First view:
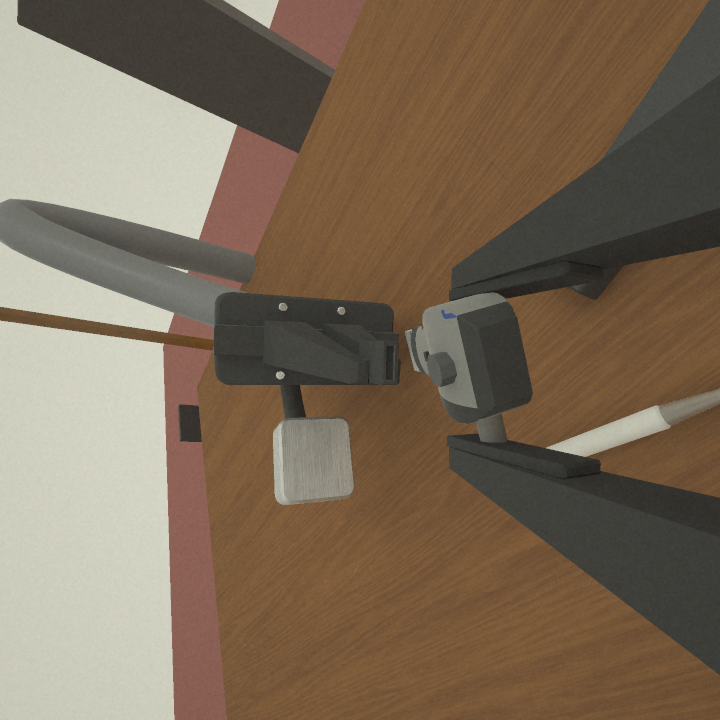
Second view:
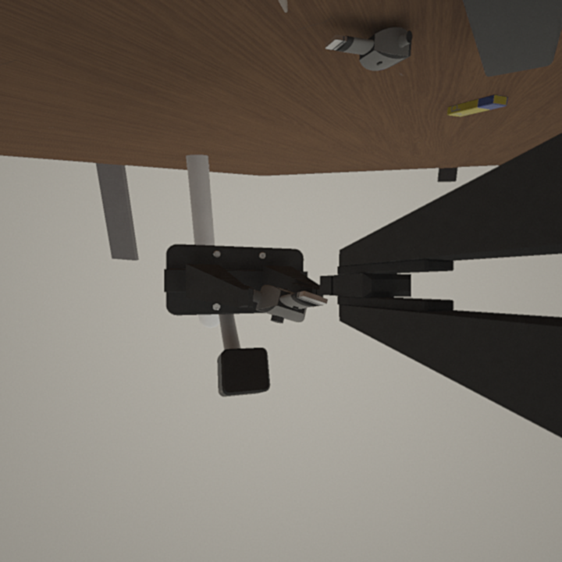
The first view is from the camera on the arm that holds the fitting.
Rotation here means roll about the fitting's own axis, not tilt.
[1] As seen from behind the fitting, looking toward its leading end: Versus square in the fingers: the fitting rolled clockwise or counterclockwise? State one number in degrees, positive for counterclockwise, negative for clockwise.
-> 17
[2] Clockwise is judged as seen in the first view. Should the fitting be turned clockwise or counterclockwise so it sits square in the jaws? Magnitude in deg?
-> 17° clockwise
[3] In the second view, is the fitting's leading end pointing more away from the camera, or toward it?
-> toward
